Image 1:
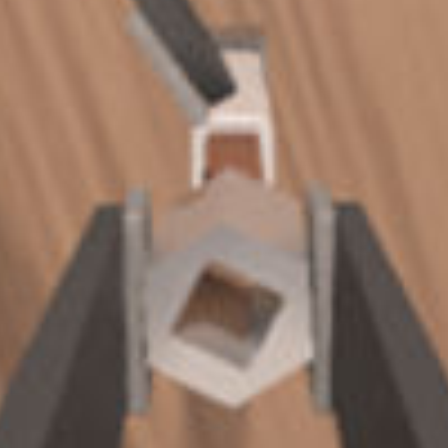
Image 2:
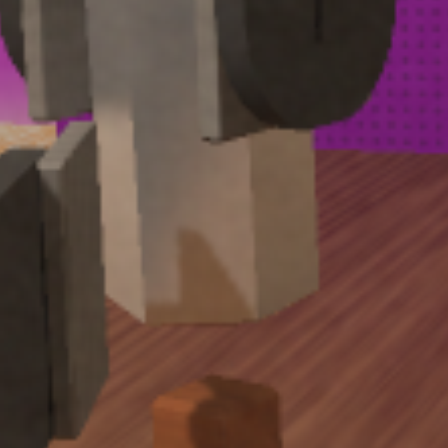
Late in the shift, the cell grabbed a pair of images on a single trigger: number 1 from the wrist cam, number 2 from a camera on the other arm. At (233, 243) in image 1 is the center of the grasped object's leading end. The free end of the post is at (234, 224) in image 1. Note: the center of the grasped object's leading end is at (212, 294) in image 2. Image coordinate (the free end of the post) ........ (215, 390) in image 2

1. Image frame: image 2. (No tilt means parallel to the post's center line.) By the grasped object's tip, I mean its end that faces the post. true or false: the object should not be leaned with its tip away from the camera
true

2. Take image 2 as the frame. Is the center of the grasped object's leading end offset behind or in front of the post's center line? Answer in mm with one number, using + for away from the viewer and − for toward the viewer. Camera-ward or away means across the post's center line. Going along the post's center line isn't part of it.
-0.1

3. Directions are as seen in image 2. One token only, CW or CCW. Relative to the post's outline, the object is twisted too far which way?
CW

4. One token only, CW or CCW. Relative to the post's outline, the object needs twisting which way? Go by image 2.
CCW

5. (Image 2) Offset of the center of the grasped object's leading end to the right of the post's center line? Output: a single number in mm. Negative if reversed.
0.1

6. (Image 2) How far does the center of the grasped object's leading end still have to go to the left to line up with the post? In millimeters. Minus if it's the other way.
0.1
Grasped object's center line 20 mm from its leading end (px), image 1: (230, 280)
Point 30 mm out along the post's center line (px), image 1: (235, 287)
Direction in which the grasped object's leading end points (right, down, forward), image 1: [0.02, -0.18, 0.98]
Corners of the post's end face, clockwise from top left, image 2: (159, 395), (210, 373), (271, 385), (221, 409)
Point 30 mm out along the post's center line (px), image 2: (202, 96)
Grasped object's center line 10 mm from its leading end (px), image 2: (207, 197)
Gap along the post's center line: 10.0 mm
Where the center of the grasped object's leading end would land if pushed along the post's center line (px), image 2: (216, 390)
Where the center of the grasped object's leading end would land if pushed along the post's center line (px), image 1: (233, 224)
